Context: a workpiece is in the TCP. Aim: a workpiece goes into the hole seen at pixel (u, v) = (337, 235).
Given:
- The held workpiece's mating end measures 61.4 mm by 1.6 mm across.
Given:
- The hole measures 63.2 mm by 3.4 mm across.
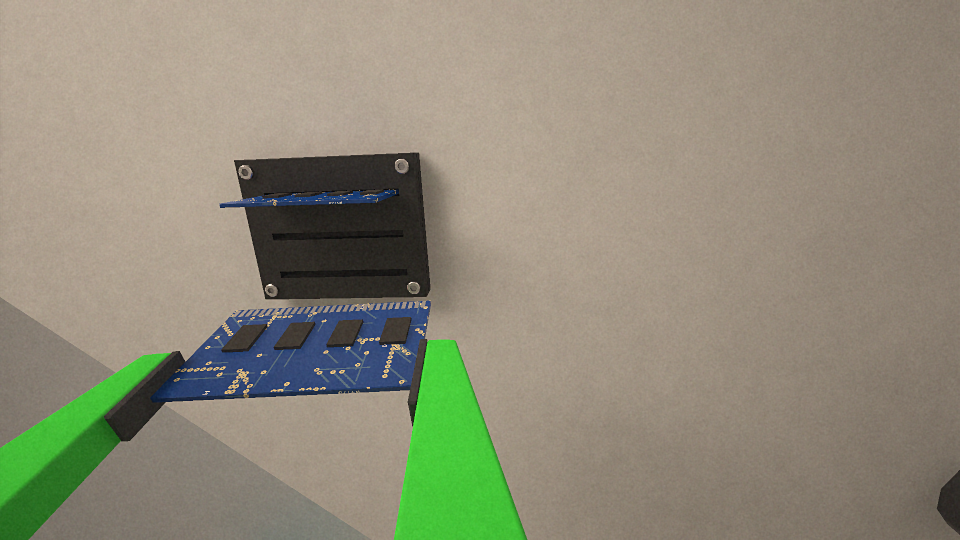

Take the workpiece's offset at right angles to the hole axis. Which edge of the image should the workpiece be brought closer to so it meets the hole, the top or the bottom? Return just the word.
top
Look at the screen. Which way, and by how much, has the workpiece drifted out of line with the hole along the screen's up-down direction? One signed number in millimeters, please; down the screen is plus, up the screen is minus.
+9.2 mm
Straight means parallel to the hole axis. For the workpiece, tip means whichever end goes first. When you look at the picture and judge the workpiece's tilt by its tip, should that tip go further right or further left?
The tip should go further right.
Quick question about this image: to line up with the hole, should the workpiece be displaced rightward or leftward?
It should be displaced leftward.
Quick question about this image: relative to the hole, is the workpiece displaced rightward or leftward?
It's displaced rightward.
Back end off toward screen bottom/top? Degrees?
Toward screen bottom, 10.6°
